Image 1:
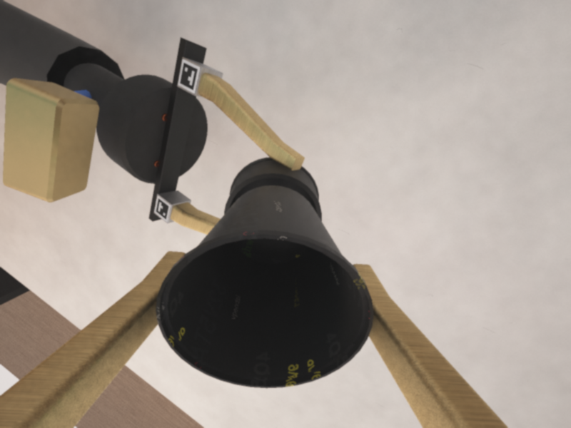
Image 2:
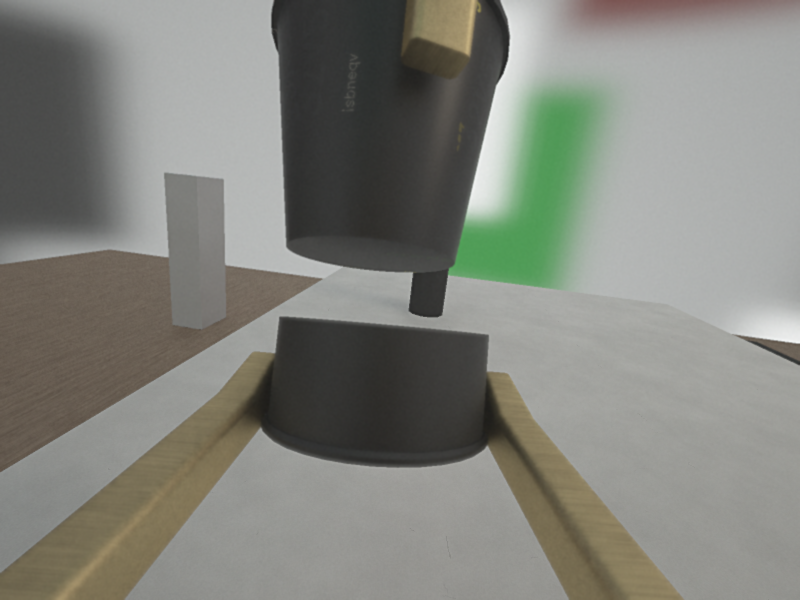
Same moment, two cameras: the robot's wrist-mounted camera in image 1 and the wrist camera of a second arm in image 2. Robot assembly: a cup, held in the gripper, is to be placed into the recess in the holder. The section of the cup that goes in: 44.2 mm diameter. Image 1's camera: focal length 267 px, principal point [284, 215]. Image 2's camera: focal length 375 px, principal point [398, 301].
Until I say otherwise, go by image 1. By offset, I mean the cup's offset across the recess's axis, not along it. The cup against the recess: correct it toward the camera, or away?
away
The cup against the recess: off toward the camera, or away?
toward the camera
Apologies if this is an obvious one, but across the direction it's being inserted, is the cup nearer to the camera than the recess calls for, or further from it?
nearer
